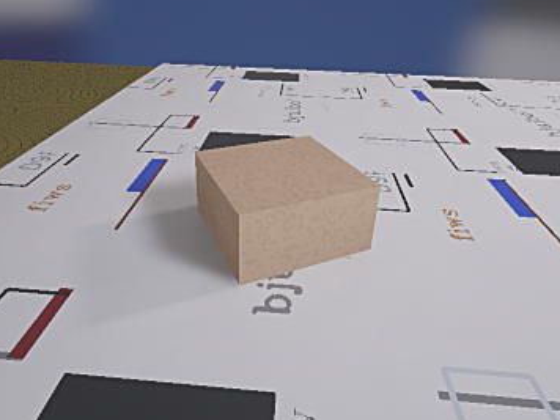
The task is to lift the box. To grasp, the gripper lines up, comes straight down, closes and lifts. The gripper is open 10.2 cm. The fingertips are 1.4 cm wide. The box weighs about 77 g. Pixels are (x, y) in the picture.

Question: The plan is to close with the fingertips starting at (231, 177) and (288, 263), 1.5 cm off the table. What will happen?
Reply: It's held firmly, and lifts cleanly.
